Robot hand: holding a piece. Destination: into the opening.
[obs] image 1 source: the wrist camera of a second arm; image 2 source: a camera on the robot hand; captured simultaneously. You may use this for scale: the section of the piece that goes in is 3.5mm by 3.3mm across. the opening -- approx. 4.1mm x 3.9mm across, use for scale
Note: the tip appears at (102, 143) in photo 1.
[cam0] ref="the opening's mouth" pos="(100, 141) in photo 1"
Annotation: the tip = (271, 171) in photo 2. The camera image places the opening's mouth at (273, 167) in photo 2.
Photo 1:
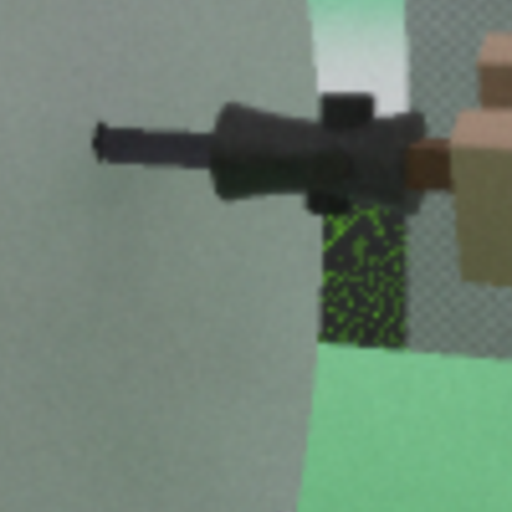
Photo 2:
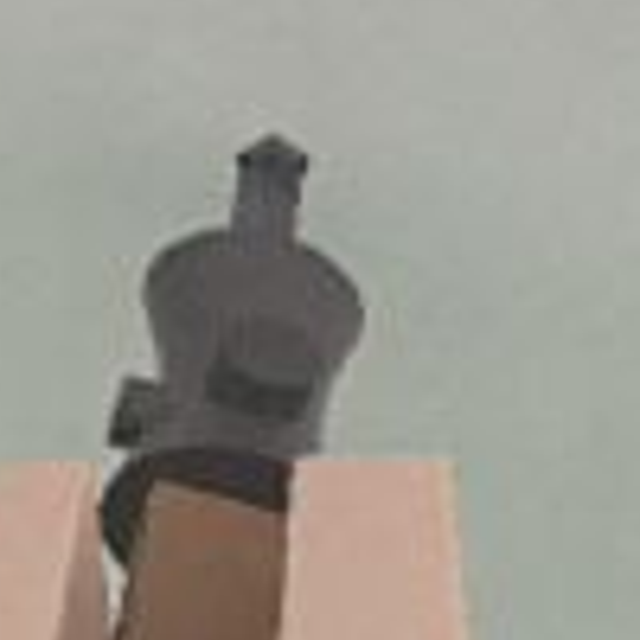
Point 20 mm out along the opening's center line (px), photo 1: (302, 152)
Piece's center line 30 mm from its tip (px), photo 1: (413, 162)
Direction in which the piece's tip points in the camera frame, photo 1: [-0.89, -0.01, 0.46]
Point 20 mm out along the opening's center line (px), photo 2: (246, 386)
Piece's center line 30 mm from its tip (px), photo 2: (224, 529)
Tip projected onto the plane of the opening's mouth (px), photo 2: (272, 170)
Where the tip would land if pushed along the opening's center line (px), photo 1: (100, 143)

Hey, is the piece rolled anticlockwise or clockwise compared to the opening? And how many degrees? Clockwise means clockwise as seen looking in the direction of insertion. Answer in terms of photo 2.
Can't tell exactly from this view: somewhere between 10 degrees clockwise and 19 degrees anticlockwise. I'd look again from closer, or from another side.

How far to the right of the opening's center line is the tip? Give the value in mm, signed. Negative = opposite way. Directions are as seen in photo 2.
0
